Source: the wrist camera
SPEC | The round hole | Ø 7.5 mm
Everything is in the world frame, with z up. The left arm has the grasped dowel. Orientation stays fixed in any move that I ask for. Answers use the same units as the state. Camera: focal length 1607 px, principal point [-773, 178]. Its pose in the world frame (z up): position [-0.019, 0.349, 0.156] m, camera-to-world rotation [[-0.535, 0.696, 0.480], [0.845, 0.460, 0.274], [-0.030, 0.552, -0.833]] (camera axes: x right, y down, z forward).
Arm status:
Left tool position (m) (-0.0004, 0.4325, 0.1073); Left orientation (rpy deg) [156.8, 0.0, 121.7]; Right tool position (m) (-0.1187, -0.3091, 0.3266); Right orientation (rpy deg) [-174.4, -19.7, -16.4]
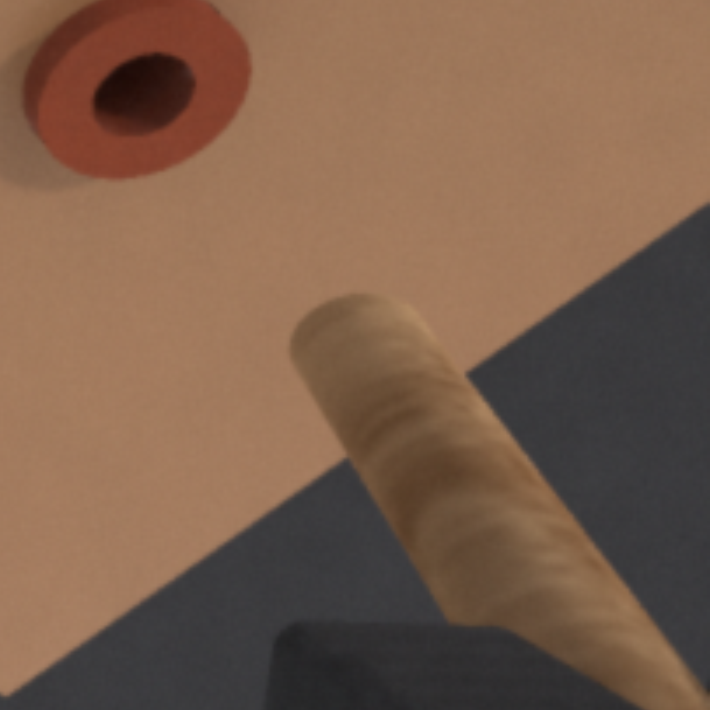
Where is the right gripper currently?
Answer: (-0.1187, -0.3091, 0.3266)

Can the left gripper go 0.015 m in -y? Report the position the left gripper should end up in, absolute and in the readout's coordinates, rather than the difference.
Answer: (-0.0004, 0.4175, 0.1073)

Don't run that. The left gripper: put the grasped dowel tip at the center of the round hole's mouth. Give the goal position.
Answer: (-0.0005, 0.4324, 0.0785)
